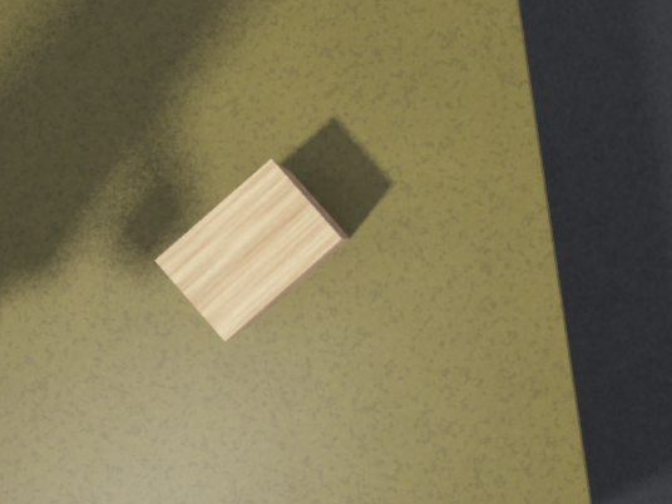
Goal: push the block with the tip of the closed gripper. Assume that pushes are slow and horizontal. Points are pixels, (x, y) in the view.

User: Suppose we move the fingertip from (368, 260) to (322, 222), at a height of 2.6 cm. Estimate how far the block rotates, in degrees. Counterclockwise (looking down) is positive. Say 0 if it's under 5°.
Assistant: 17
